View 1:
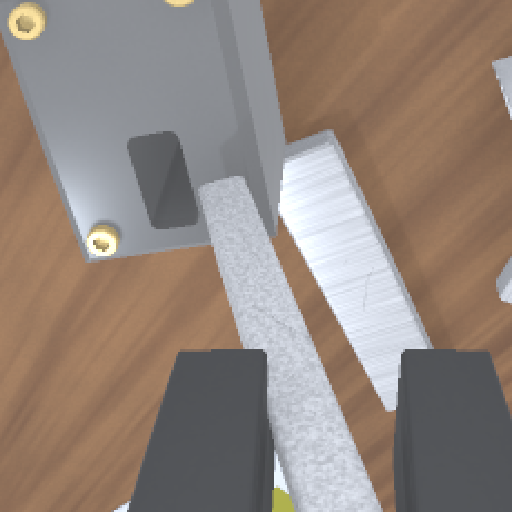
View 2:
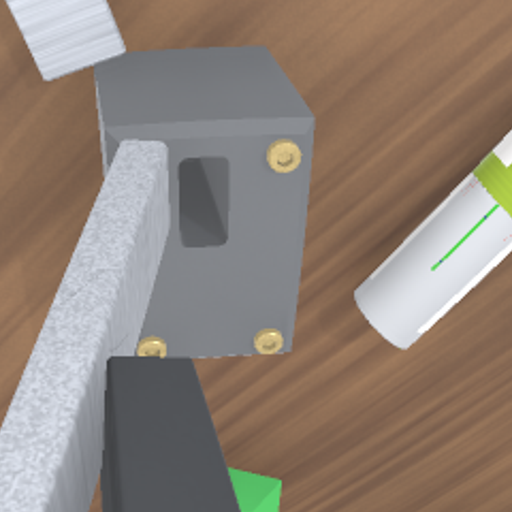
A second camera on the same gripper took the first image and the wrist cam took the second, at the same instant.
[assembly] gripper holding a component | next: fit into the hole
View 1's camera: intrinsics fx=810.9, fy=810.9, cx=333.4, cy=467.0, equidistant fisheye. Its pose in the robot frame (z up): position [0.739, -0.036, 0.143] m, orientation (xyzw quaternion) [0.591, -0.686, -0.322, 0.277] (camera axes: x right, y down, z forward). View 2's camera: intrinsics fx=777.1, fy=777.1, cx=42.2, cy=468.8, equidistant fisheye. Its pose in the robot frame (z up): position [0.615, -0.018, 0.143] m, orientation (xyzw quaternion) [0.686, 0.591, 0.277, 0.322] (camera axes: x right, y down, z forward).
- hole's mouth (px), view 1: [164, 182]
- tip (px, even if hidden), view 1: [230, 222]
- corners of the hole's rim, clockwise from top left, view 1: [124, 138], [176, 129], [202, 224], [153, 231]
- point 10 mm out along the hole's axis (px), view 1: [152, 217]
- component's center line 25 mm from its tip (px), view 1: [264, 317]
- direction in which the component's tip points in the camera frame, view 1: [-0.27, -0.71, 0.65]
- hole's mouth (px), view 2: [204, 203]
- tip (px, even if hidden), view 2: [146, 184]
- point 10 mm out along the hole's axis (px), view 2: [214, 237]
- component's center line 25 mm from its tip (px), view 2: [112, 283]
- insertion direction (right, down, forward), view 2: [0.00, -0.77, 0.64]
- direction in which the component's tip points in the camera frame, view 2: [0.27, -0.77, 0.58]
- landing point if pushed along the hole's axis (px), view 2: [143, 172]
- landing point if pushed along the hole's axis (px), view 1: [233, 208]
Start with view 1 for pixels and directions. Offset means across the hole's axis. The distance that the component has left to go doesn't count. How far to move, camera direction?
2.0 mm toward the camera.
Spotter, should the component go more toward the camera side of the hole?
Yes
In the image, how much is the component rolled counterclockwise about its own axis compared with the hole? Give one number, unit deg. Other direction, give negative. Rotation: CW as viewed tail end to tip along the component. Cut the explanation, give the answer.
0
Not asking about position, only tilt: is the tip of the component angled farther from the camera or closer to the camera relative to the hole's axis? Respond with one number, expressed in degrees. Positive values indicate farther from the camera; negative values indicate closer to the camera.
+7
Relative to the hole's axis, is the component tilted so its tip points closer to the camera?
no
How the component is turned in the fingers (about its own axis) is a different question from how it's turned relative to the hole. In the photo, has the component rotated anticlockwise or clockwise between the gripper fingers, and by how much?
It has rotated 7° anticlockwise between the fingers.
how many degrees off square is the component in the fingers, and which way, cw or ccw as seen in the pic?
7° ccw
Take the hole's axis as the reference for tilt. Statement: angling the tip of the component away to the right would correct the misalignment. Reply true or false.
true
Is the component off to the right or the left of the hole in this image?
The right
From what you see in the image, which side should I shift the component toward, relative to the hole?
The left
